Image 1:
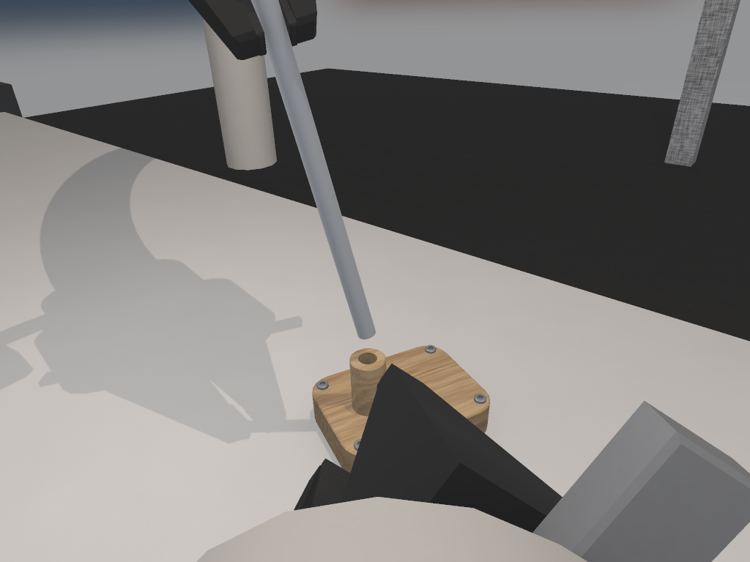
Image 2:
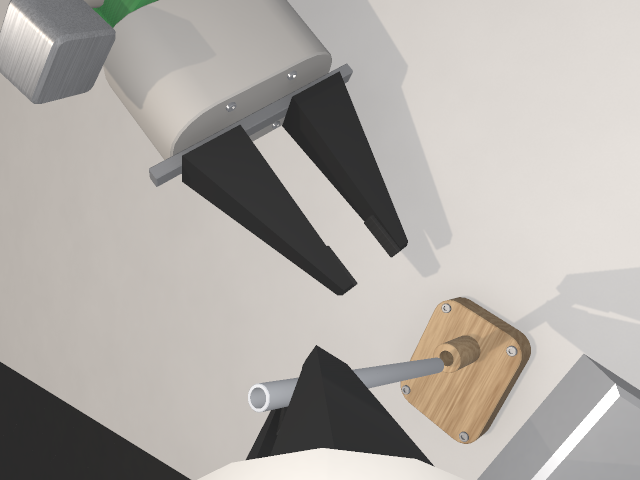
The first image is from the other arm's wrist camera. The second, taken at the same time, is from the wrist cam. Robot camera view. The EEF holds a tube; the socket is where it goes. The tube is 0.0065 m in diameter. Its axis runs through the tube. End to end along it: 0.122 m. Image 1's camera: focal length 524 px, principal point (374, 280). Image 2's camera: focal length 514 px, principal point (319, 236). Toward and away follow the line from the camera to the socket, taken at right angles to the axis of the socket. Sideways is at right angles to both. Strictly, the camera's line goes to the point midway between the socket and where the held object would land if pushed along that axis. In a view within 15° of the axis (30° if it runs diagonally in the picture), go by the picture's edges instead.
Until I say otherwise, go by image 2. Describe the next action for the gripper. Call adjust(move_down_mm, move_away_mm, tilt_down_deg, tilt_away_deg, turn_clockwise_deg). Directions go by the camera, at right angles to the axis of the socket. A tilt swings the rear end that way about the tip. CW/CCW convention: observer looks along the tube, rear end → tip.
adjust(-1.0, 0.1, 5, 11, 0)
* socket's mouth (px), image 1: (367, 358)
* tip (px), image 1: (366, 333)
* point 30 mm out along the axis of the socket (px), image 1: (365, 286)
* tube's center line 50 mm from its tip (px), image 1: (328, 207)
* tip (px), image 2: (436, 365)
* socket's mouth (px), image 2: (446, 358)
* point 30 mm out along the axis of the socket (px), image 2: (412, 373)
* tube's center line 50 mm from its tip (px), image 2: (388, 374)
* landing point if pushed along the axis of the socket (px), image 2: (447, 360)
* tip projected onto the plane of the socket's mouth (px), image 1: (367, 356)
